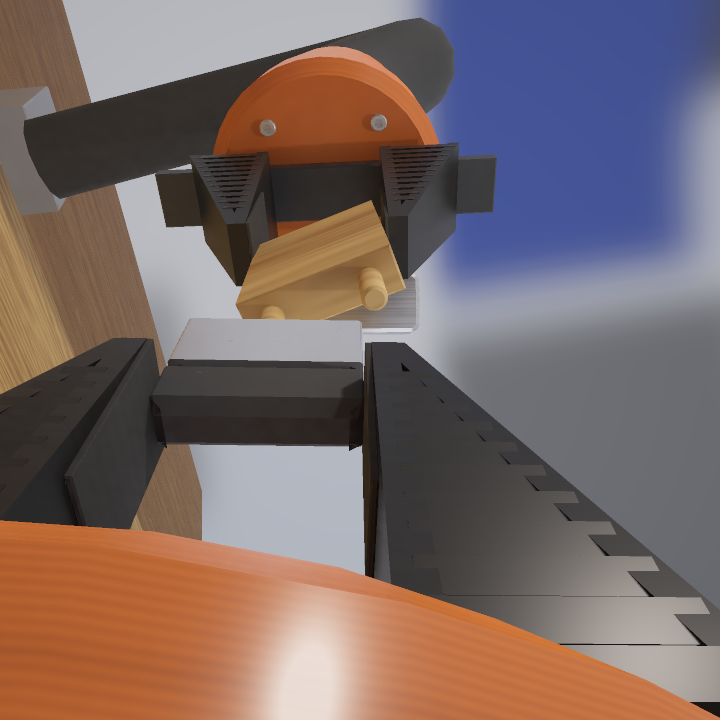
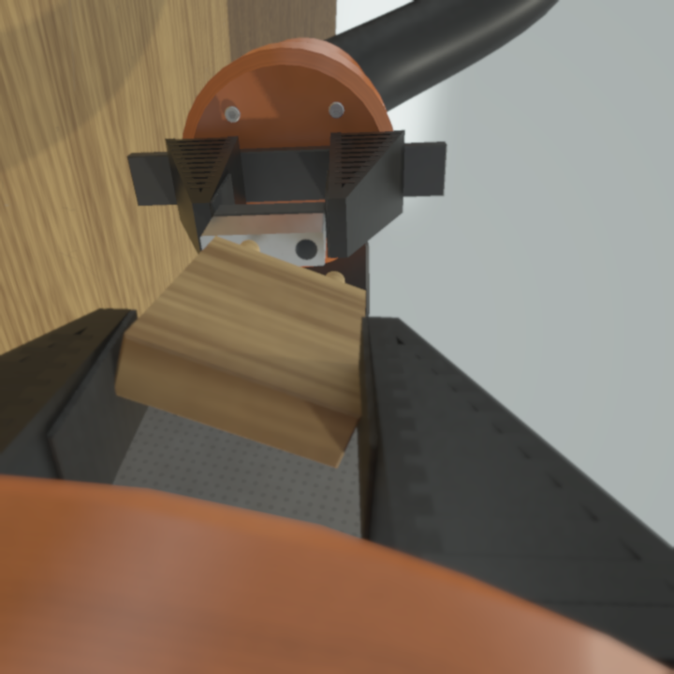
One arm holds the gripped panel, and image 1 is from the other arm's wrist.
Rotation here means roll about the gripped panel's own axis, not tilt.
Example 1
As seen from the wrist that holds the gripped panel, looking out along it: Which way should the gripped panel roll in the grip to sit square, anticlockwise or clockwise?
Anticlockwise
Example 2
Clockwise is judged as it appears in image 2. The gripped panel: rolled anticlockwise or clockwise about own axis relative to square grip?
Clockwise
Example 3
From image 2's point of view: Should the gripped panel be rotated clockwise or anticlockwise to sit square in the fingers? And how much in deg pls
Anticlockwise, 18°
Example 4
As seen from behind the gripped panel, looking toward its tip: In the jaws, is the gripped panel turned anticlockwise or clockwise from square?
Clockwise
